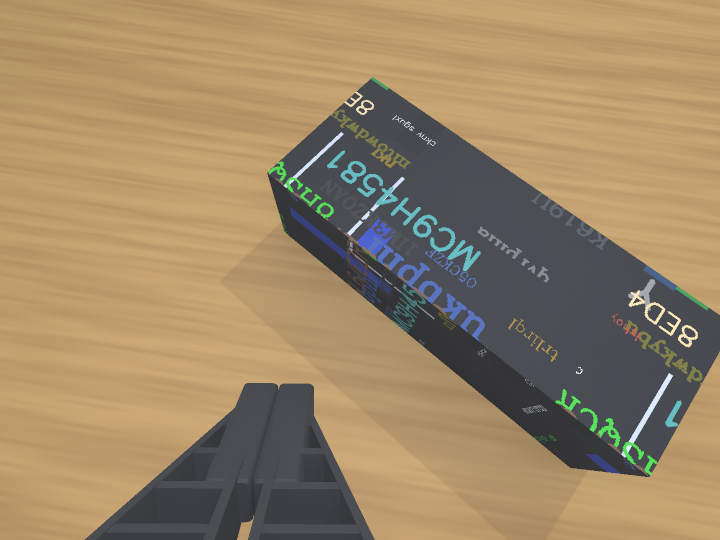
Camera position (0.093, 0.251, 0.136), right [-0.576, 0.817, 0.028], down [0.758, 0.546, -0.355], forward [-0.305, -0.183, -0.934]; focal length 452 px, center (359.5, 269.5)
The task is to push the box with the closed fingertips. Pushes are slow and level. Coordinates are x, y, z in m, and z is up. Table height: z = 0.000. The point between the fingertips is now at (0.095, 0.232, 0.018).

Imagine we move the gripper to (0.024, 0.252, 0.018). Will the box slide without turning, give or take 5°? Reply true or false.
false

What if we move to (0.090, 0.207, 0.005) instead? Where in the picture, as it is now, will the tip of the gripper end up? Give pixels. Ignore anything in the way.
(229, 339)
